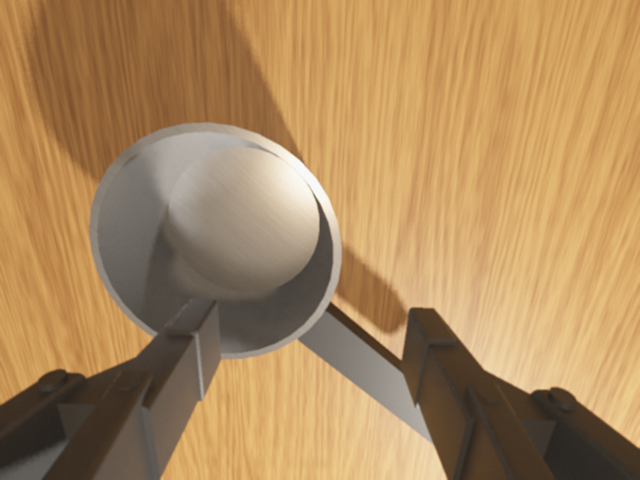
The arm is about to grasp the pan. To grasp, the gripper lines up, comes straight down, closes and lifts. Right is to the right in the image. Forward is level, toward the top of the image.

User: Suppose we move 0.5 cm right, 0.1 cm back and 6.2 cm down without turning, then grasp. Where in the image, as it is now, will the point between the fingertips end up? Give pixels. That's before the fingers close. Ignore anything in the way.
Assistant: (325, 264)

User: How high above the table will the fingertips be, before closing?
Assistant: 3.6 cm

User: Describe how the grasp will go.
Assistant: It's held firmly, and lifts cleanly.
